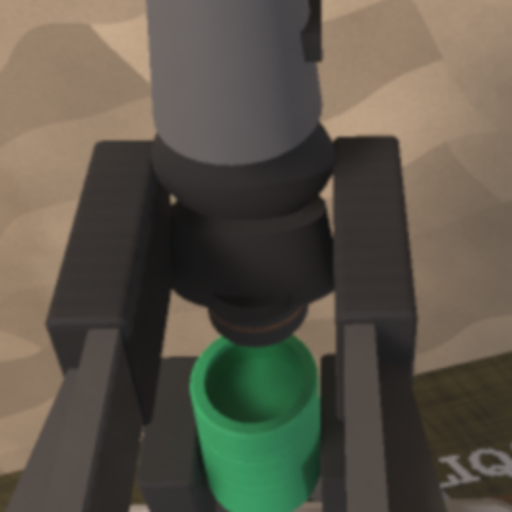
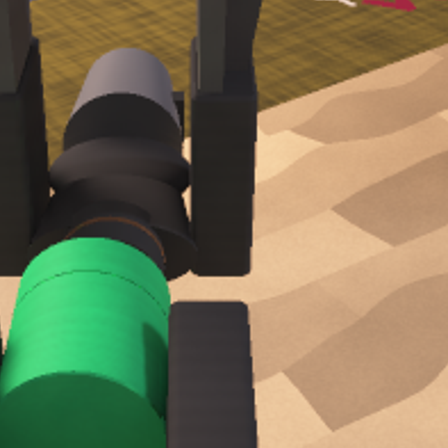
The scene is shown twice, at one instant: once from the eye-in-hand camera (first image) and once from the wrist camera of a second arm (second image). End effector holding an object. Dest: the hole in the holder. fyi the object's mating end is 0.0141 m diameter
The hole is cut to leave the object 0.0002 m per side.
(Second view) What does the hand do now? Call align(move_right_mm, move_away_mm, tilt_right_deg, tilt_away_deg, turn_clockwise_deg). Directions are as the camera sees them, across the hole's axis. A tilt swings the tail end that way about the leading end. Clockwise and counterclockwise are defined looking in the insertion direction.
align(-1.6, -4.4, 0, 0, 0)
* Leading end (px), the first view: (258, 306)
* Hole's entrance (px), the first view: (254, 377)
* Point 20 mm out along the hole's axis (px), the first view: (243, 287)
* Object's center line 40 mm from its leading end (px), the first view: (235, 81)
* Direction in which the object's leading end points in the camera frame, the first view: [0.01, 0.77, 0.64]
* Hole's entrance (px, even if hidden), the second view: (94, 299)
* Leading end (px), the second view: (109, 282)
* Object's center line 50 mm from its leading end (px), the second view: (126, 109)
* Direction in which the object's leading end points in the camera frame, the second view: [0.00, 0.55, -0.84]
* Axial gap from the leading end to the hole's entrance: 9.9 mm
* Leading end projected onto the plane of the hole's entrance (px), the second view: (105, 330)
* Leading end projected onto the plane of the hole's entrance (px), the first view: (263, 349)

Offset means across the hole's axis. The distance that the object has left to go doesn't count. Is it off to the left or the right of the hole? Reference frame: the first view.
right

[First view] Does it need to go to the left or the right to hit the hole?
left

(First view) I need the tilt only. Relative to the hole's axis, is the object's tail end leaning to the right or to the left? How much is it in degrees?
0 degrees
